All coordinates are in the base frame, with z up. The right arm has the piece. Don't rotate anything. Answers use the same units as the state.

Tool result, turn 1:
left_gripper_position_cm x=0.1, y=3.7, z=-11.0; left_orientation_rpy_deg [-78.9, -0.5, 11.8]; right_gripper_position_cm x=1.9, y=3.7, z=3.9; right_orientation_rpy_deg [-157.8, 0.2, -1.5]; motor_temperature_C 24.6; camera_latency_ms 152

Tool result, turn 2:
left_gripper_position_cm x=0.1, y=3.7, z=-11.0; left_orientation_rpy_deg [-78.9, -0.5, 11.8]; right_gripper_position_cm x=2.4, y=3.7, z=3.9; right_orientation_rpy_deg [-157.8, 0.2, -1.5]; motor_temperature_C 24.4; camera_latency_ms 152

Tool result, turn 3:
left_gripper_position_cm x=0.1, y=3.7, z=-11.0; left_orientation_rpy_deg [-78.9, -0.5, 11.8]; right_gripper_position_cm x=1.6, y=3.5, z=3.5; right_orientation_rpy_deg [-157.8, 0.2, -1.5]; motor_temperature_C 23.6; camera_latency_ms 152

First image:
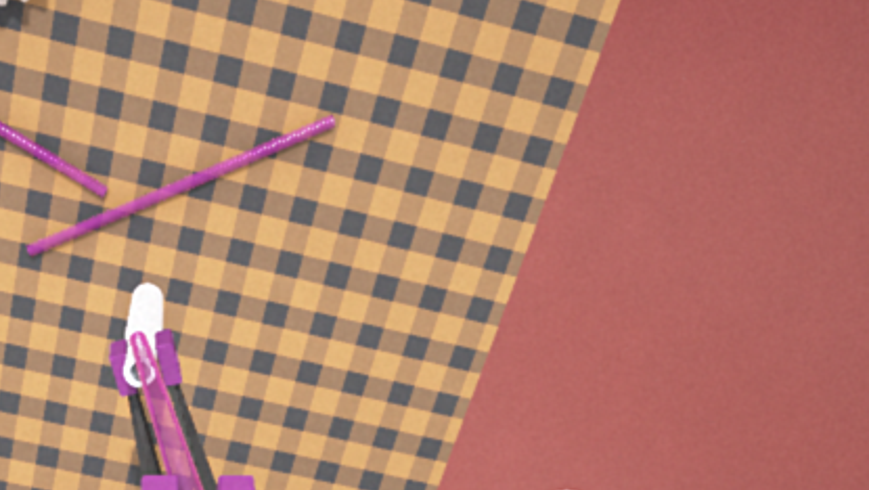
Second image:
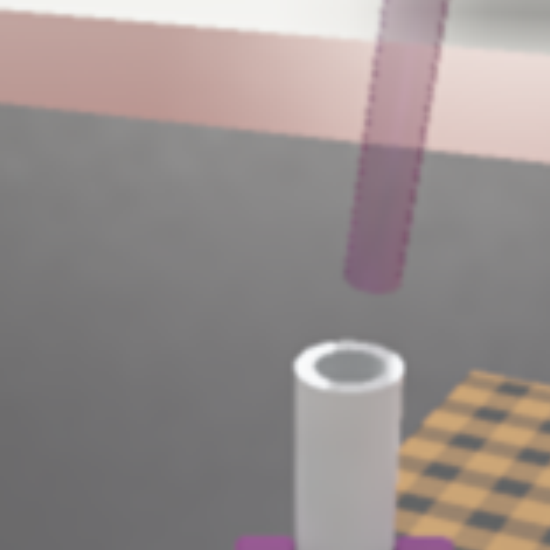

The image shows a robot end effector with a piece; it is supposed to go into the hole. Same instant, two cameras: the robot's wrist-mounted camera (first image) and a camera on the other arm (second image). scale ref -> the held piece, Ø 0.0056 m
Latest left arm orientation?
[-78.9, -0.5, 11.8]

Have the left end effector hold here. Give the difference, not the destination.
x=0.0, y=0.0, z=0.0

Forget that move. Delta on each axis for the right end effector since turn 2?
x=-0.8, y=-0.2, z=-0.4
